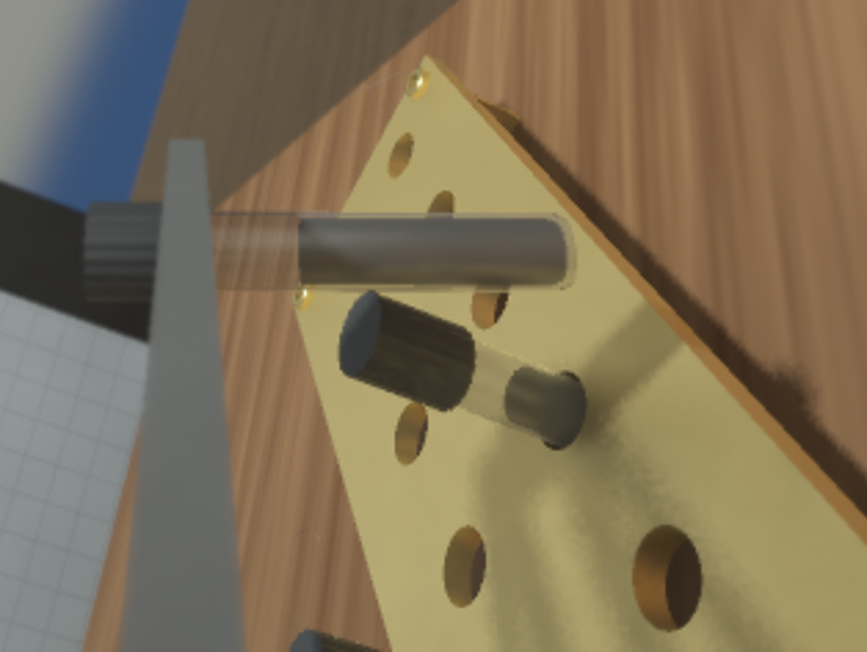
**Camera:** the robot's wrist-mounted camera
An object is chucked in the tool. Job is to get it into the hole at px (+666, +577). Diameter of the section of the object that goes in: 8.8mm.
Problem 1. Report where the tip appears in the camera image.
(563, 251)

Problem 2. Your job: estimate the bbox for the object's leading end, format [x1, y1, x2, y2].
[551, 216, 576, 287]

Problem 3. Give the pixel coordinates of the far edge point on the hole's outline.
(634, 558)

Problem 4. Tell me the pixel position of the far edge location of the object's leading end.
(551, 248)

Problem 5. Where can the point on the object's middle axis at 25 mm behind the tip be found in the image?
(348, 251)

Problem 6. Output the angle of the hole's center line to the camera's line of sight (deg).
48.8

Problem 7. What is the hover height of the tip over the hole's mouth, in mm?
18.4

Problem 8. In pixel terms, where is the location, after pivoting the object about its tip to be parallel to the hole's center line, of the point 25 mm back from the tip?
(375, 174)

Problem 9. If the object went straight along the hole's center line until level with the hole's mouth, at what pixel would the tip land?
(693, 305)

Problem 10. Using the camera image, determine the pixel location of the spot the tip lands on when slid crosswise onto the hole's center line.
(520, 525)

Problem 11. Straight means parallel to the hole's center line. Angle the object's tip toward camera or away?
away

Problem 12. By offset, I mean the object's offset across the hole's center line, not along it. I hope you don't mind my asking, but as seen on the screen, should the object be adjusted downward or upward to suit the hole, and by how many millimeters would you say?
Downward, 28.9 mm

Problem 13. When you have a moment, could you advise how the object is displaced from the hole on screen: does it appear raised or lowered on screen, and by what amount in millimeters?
Raised, 28.9 mm

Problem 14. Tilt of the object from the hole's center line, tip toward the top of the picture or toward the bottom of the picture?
Up

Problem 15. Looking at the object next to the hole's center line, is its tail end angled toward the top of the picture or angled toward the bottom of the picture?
Down

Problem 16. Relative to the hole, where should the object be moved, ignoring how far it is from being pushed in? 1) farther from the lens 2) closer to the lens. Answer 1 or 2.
2

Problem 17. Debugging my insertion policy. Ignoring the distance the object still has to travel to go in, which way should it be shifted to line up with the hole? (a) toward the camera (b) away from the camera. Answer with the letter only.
a
